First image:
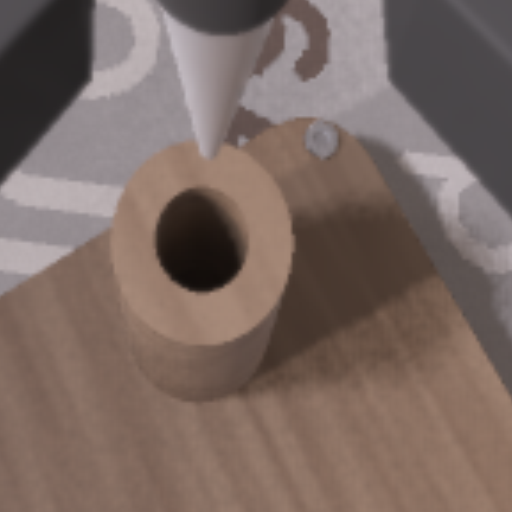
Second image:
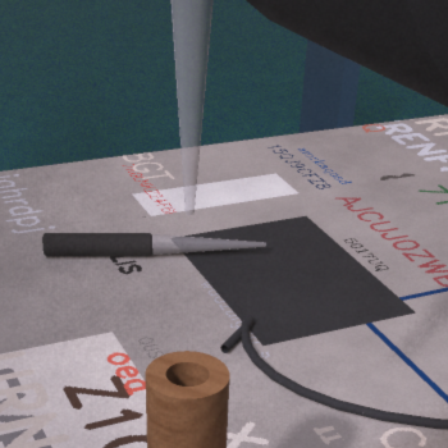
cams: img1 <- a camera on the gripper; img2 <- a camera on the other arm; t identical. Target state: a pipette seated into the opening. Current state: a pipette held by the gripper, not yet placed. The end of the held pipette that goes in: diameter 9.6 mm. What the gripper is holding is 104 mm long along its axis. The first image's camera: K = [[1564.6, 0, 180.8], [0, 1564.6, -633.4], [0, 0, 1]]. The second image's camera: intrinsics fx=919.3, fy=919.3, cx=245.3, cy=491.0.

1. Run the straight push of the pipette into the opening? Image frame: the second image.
Yes. It's lined up and straight, so slide it straight in.
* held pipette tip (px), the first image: (209,148)
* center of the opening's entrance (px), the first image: (201,238)
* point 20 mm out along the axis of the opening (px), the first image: (203,202)
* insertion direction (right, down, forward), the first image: [0.00, 0.63, 0.78]
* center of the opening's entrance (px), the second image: (187,374)
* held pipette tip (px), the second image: (189,213)
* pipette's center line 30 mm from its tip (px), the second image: (191,69)
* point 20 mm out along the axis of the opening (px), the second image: (188,303)
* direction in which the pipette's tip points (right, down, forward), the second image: [-0.05, 0.75, 0.66]
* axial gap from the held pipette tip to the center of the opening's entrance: 42.1 mm
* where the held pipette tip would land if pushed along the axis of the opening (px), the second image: (188,373)
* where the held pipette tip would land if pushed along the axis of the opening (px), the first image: (204,235)
